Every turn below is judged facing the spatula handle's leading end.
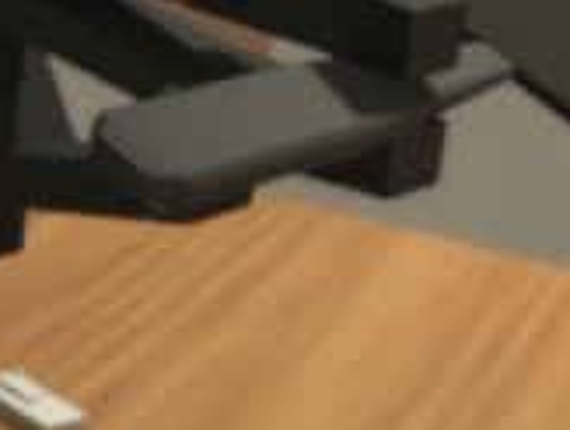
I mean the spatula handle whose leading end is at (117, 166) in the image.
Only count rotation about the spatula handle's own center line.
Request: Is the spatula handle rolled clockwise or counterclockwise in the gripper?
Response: Clockwise
